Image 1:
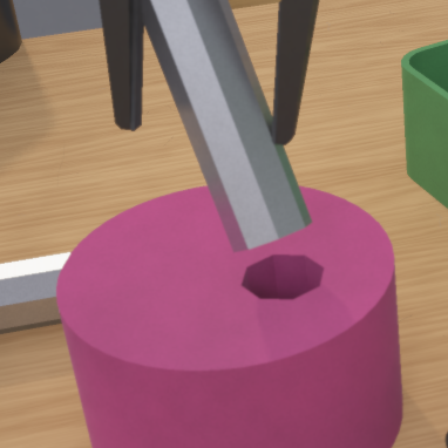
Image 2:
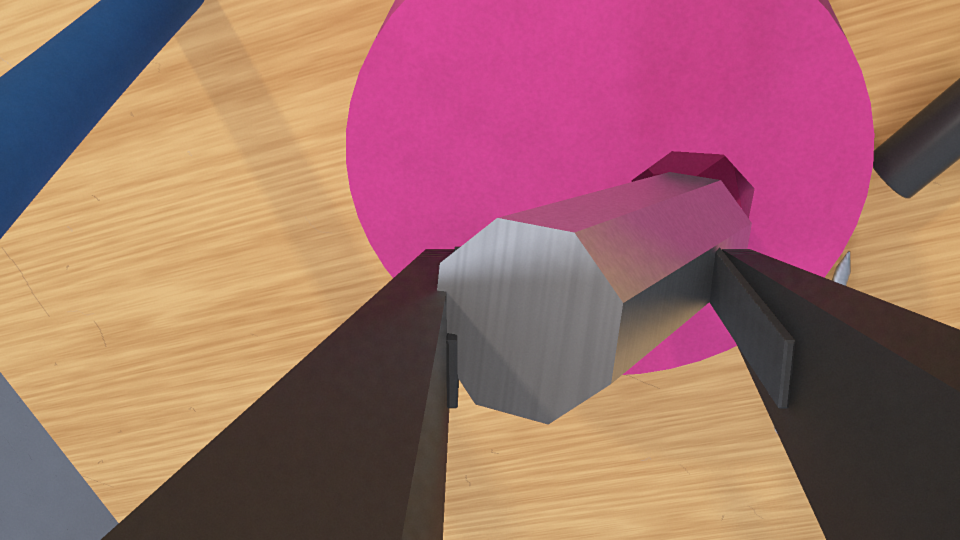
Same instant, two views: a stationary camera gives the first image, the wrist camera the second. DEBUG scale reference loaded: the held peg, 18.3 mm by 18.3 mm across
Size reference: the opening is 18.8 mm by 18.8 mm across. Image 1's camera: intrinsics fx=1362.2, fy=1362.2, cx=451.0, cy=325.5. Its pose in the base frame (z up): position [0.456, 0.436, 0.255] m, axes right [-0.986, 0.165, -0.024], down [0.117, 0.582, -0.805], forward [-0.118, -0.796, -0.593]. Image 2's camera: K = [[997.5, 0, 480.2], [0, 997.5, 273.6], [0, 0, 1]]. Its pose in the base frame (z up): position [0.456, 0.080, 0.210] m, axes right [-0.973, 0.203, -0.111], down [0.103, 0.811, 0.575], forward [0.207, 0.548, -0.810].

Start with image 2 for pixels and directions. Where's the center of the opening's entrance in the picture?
(689, 205)

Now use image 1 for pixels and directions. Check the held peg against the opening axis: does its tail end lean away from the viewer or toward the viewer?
Away

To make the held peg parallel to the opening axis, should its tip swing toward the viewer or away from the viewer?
Away

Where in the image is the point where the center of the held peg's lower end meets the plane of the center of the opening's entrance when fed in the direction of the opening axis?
(277, 274)

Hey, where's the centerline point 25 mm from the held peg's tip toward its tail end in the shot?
(234, 136)

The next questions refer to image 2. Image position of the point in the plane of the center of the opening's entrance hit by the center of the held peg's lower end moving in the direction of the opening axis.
(681, 200)

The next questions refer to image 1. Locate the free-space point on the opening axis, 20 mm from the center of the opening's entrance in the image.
(274, 204)

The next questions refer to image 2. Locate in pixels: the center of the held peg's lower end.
(685, 237)

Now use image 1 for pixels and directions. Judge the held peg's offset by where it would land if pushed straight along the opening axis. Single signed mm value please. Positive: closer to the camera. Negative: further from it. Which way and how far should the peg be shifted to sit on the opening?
1.1

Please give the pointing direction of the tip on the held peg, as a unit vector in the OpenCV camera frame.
[0.34, 0.92, 0.19]

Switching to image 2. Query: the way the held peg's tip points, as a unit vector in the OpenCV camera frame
[0.43, -0.16, 0.89]

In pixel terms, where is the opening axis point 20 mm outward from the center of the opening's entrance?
(697, 280)

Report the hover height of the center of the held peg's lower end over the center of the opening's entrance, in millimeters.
10.5

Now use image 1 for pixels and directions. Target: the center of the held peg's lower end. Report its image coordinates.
(273, 237)

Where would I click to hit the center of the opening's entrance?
(282, 276)
